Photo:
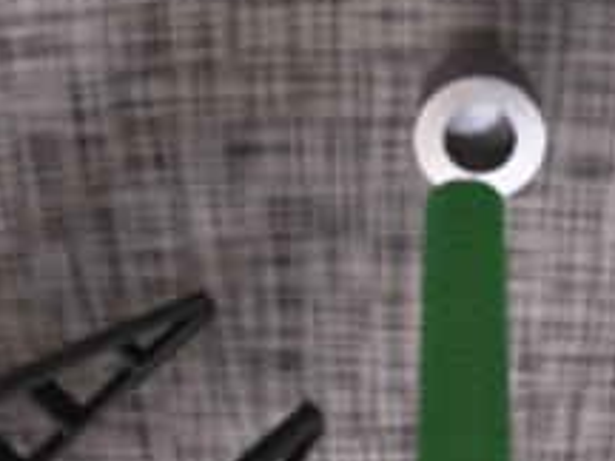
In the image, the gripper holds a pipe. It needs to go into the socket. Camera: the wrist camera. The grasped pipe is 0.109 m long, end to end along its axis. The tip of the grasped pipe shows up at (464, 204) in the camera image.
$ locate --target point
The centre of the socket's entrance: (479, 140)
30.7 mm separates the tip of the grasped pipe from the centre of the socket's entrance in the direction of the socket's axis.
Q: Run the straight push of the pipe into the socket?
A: No. Tilt the pipe's rear end 27° towards the camera, pivoting on its tip. Shift the pipe 4 mm right and 5 mm towards the camera. Then push it straight in.
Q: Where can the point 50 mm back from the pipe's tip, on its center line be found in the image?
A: (464, 414)
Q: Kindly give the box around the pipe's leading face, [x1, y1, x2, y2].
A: [425, 177, 504, 230]
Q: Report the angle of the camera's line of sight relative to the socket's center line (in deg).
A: 17°
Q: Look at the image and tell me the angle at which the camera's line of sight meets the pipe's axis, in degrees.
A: 47°
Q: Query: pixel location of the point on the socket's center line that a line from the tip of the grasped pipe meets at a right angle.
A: (482, 182)
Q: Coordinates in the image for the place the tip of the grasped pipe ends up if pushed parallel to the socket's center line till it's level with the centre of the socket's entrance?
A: (464, 159)
